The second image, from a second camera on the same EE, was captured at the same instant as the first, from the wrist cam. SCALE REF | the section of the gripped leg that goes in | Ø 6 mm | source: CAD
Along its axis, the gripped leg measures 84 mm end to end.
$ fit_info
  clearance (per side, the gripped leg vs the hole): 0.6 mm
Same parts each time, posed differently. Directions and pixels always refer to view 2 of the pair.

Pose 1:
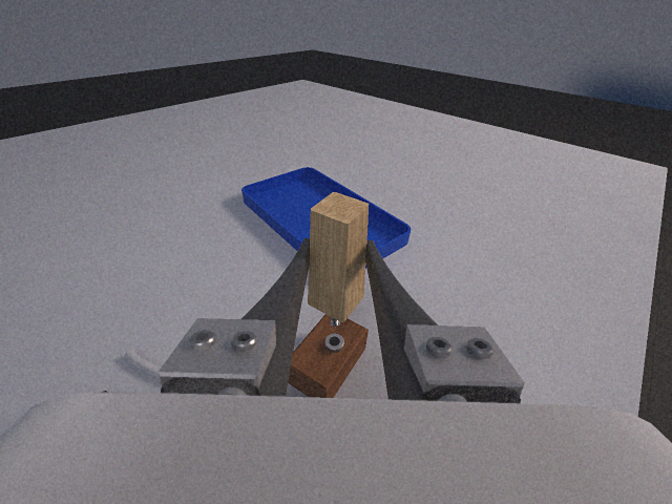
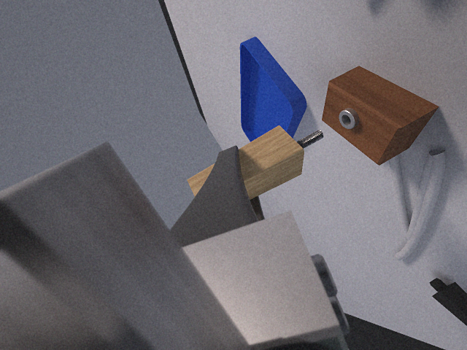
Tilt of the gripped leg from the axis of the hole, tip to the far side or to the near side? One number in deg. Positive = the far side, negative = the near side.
0.0

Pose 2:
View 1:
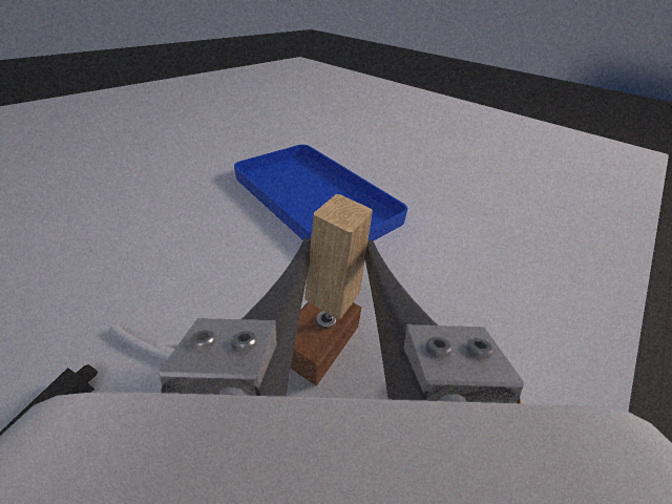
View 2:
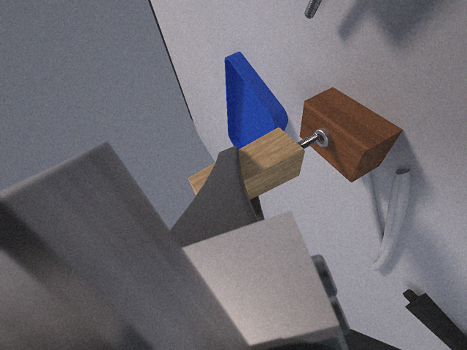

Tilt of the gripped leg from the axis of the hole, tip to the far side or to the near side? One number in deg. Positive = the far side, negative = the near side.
+4.2

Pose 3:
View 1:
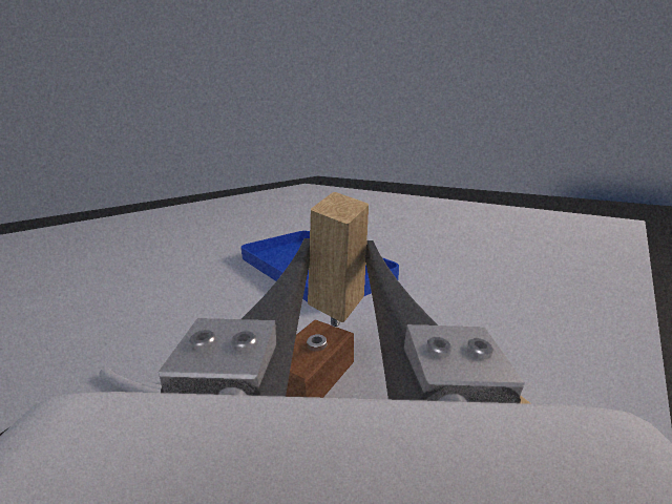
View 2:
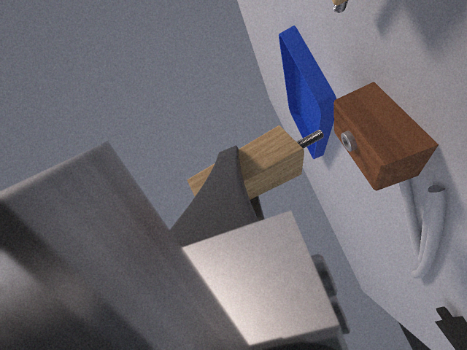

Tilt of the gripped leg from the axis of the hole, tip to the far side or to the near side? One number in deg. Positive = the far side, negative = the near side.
+19.2
